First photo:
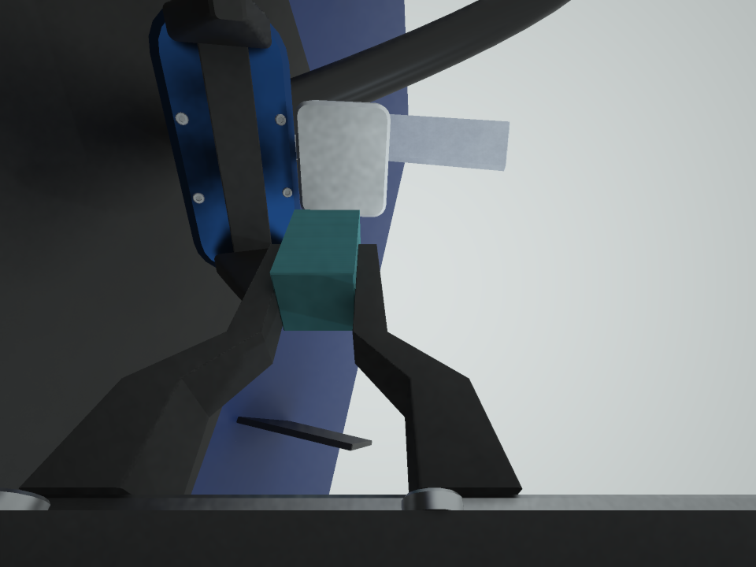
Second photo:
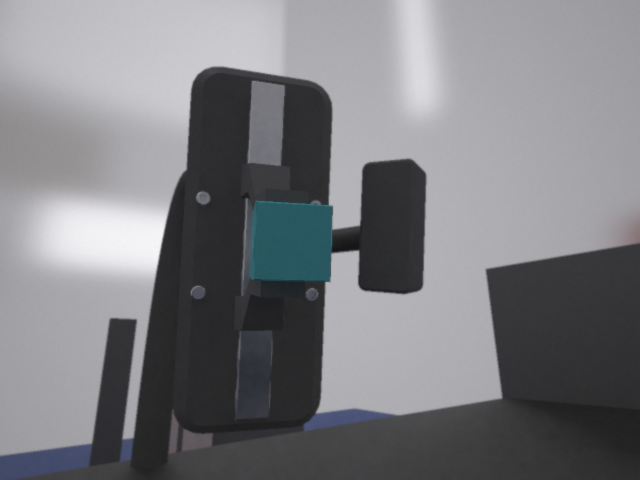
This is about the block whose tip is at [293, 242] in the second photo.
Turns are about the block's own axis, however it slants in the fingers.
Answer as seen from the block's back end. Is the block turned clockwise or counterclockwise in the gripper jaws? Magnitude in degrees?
0°
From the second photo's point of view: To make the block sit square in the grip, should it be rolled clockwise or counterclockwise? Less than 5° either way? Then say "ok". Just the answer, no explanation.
ok
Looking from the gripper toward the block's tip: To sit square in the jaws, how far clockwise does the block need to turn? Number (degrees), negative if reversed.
0
